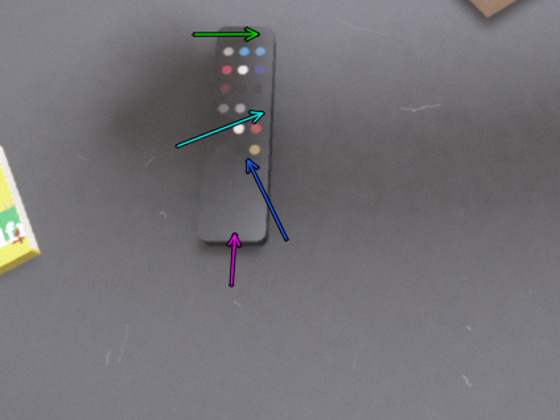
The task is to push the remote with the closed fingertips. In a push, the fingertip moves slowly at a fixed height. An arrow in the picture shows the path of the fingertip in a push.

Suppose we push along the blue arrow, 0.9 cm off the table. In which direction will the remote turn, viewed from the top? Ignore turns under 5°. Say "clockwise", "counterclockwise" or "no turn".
clockwise
